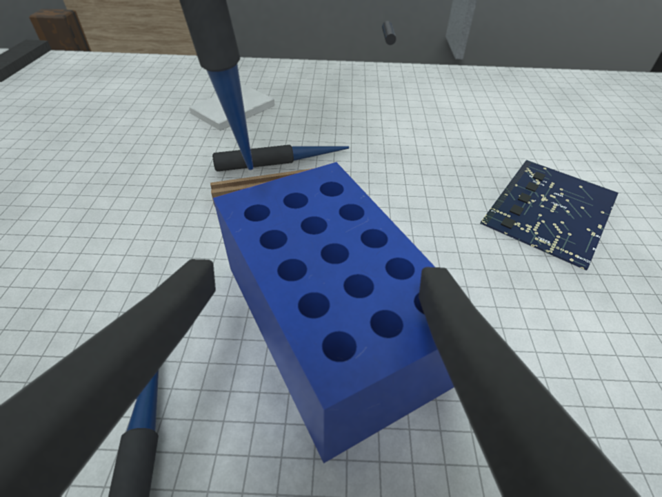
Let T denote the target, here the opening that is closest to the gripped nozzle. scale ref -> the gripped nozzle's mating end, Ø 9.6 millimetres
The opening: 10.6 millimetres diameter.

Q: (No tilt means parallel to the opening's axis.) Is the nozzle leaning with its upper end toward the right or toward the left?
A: Its upper end is leaning toward the left.

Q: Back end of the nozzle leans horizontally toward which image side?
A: Left

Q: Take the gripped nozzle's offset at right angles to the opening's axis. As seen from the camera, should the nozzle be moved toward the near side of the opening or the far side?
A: far
